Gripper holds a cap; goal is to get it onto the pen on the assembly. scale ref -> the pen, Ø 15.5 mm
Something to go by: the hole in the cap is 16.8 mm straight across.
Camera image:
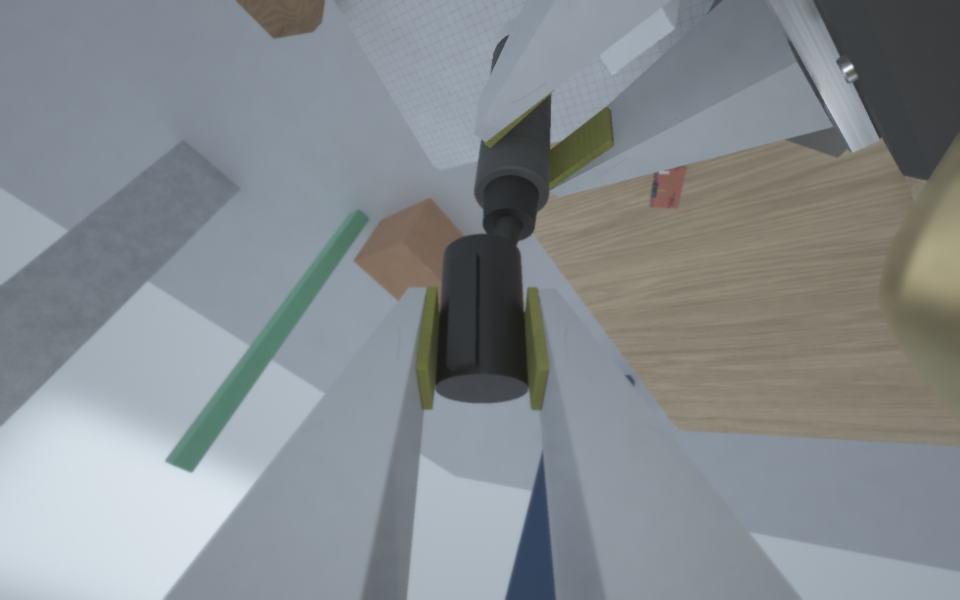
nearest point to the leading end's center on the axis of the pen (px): [506, 252]
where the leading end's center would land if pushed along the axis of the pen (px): [482, 253]
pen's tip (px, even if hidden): [506, 247]
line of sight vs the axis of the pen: 53°
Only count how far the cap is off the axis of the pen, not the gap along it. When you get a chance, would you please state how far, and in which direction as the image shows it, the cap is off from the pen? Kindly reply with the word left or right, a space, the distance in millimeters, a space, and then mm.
left 6 mm
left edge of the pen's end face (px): [497, 246]
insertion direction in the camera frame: [0.10, -0.87, 0.49]
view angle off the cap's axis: 54°
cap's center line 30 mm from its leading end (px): [481, 365]
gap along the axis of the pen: 1 mm
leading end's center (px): [482, 257]
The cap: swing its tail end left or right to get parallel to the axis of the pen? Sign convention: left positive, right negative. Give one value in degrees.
+5
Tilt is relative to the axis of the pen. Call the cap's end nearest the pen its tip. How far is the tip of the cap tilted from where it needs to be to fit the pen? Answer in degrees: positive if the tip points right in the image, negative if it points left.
-5°
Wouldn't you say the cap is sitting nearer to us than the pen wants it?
No
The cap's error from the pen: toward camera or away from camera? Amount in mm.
Away from camera, 3 mm.
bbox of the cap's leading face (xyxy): [443, 232, 521, 278]
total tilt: 5°
